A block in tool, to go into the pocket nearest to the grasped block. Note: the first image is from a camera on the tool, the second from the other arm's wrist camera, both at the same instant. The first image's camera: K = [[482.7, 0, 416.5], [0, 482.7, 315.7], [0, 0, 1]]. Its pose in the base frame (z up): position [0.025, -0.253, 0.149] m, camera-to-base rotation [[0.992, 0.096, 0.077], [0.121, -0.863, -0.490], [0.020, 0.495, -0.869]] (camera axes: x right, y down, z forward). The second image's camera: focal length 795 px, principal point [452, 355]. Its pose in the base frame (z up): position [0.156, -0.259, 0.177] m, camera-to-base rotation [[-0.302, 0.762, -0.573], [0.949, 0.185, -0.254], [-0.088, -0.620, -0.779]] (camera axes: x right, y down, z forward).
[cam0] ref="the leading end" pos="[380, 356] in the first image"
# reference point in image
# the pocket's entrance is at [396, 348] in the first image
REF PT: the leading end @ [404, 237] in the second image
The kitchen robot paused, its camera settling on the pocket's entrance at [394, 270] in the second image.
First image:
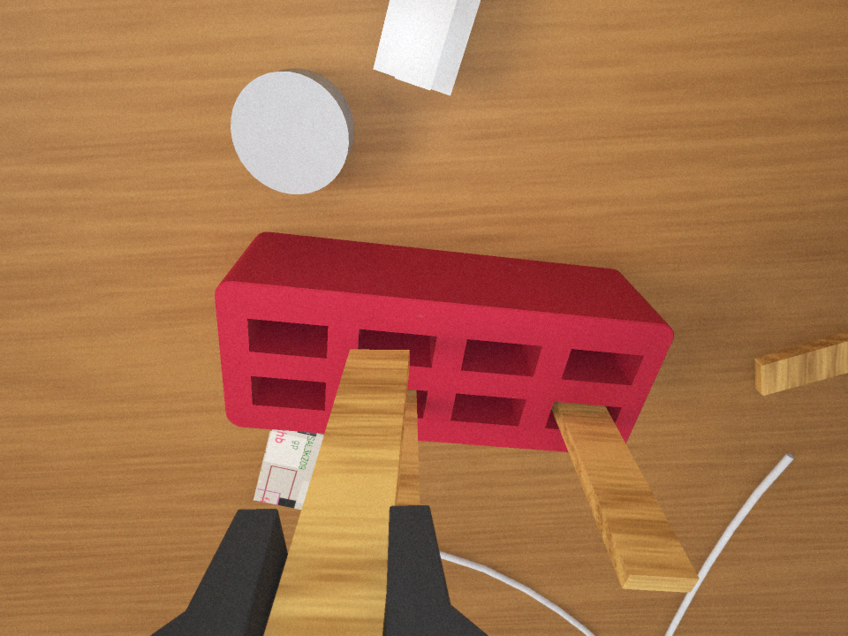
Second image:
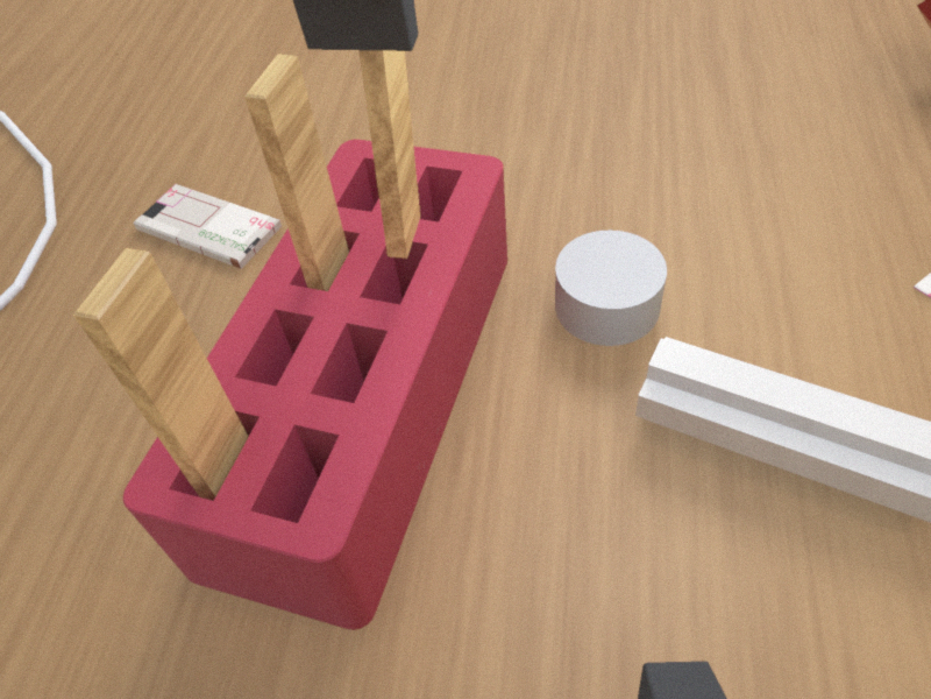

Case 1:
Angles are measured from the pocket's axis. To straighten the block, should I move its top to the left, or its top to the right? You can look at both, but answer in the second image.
Top to the left
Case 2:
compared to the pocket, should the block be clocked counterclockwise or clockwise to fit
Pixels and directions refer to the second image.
clockwise
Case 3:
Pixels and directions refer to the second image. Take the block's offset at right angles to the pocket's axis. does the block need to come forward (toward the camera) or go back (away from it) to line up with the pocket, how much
forward, 2.9 mm
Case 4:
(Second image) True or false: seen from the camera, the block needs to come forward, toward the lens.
True
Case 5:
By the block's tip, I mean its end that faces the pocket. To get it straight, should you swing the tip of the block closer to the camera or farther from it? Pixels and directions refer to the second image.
farther
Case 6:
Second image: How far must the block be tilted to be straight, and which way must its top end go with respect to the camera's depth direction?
2 degrees, top end toward the camera
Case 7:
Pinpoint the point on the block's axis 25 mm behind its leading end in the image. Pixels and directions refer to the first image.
[368, 419]
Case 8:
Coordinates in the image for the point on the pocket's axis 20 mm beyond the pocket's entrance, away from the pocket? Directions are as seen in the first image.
[394, 394]
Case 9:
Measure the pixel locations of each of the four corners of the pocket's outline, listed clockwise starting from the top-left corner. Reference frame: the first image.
[359, 329], [437, 336], [431, 367], [356, 361]
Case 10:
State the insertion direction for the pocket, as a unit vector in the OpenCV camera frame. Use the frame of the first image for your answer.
[-0.02, -0.50, 0.87]
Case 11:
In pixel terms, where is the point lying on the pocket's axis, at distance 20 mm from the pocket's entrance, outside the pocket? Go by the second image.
[382, 208]
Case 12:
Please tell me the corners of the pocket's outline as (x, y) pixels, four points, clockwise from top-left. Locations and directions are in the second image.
[389, 237], [428, 244], [400, 304], [359, 297]
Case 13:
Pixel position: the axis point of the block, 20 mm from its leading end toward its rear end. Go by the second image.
[396, 169]
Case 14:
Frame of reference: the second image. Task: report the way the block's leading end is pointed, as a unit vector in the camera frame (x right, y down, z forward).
[0.04, 0.66, 0.75]
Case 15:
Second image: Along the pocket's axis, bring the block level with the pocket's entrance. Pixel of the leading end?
[408, 259]
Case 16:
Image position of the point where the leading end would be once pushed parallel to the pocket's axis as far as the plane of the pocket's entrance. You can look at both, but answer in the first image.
[381, 341]
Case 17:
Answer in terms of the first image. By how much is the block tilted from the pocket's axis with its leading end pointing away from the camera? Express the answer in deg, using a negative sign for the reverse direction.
2
